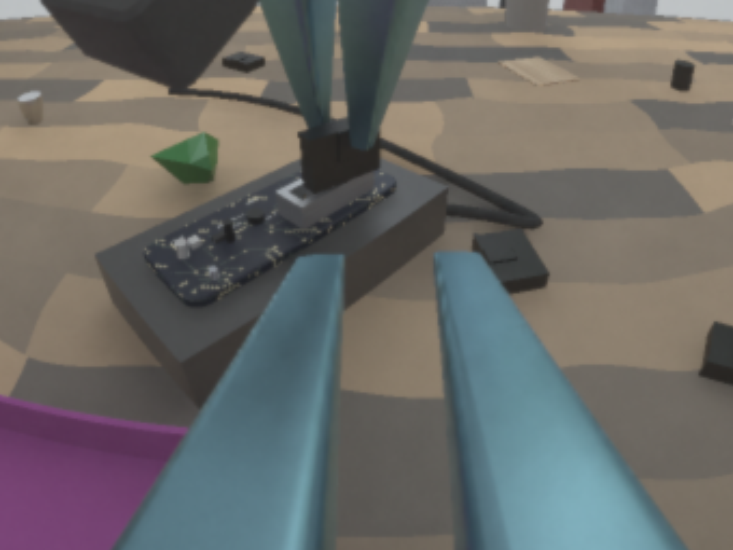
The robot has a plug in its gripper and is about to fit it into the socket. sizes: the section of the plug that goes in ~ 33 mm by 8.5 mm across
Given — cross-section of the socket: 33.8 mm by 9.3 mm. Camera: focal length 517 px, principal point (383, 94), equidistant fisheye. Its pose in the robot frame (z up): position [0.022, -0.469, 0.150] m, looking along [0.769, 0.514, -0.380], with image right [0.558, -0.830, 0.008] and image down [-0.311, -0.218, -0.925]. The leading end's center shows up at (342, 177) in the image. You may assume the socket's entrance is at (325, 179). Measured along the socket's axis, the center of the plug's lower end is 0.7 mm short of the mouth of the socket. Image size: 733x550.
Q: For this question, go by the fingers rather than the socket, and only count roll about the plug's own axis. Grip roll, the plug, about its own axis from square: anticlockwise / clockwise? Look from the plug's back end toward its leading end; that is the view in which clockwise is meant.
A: clockwise
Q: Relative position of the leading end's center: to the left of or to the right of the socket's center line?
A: right
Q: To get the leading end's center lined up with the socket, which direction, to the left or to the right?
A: left
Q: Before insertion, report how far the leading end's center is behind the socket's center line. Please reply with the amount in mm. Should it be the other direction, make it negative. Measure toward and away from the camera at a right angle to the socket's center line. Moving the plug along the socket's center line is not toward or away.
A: 0.1
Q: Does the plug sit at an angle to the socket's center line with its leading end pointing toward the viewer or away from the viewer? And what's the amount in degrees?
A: 0°
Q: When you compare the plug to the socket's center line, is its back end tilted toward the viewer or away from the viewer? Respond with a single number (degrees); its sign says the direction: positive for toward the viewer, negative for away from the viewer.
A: 0
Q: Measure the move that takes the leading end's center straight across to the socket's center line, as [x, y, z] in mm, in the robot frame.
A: [-4.5, 5.1, 0.0]
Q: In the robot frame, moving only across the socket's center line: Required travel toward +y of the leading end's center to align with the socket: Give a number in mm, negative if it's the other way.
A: 5.1
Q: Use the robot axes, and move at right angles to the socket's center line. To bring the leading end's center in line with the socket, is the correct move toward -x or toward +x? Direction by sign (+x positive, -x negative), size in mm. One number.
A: -4.5
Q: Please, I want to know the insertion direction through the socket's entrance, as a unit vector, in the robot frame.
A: [0.00, 0.00, -1.00]
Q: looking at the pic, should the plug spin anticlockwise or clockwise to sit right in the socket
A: anticlockwise
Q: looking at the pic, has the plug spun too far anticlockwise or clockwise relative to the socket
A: clockwise
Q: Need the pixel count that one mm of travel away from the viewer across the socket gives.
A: 1.3
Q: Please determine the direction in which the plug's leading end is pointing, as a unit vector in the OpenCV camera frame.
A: [-0.01, 0.92, 0.38]
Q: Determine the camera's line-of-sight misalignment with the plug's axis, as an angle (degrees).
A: 58
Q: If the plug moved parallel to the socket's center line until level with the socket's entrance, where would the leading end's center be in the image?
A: (342, 178)
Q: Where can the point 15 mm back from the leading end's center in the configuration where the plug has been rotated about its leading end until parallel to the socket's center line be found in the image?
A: (341, 145)
